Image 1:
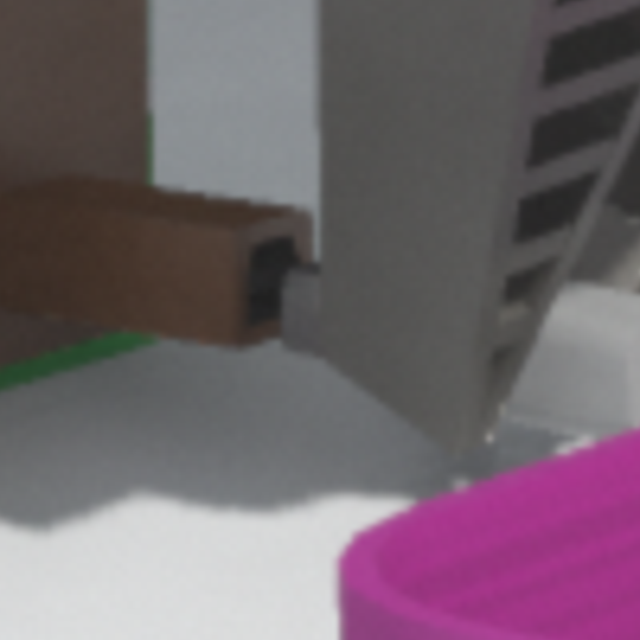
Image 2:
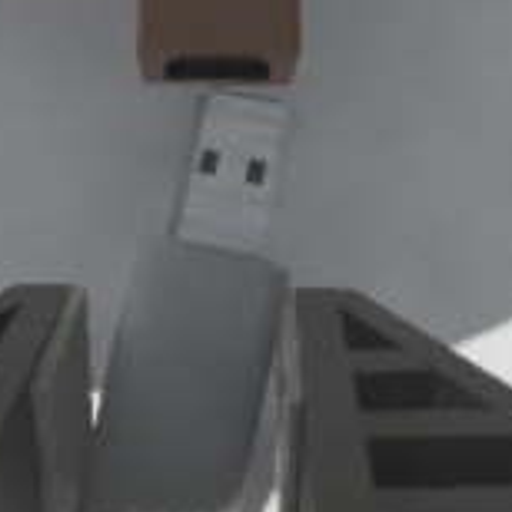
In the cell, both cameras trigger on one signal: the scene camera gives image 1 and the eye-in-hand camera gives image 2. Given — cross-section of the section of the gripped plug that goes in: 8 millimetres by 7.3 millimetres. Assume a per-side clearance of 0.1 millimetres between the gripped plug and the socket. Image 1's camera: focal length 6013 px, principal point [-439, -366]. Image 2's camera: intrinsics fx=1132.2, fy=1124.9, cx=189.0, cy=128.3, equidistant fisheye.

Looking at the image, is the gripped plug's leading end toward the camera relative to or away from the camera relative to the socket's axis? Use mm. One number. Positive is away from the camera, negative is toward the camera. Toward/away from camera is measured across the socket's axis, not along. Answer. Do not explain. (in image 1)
2.9

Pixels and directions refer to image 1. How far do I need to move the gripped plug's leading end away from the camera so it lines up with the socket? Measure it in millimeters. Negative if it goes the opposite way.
-2.9
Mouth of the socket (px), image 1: [273, 279]
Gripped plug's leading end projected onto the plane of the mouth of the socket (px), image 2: [248, 75]

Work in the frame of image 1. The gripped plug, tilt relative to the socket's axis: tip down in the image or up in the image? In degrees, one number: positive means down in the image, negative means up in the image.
-2.1
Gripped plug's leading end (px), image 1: [311, 301]
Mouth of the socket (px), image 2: [217, 68]
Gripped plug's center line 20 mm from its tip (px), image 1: [464, 334]
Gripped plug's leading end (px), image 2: [248, 105]
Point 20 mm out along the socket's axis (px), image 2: [214, 331]

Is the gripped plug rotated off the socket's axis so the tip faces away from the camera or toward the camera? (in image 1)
Away

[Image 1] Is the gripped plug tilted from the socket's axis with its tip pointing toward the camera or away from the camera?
Away
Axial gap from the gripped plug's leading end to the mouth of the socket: 2.4 mm
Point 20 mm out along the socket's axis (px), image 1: [455, 307]

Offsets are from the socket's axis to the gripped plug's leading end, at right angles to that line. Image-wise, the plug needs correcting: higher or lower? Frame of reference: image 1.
Higher

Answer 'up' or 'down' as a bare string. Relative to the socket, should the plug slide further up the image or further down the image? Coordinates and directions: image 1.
up
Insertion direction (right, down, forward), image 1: [-0.72, -0.05, 0.69]
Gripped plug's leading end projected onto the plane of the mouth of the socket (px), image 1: [290, 297]
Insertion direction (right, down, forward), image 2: [0.02, -0.98, 0.19]

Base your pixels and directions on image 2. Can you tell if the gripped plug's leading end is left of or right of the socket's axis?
Right

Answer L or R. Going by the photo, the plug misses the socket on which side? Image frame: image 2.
R

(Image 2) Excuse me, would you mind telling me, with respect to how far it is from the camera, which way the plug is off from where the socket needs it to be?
Too far from the camera

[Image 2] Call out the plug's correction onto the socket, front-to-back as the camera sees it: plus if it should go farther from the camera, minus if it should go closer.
-2.2 mm
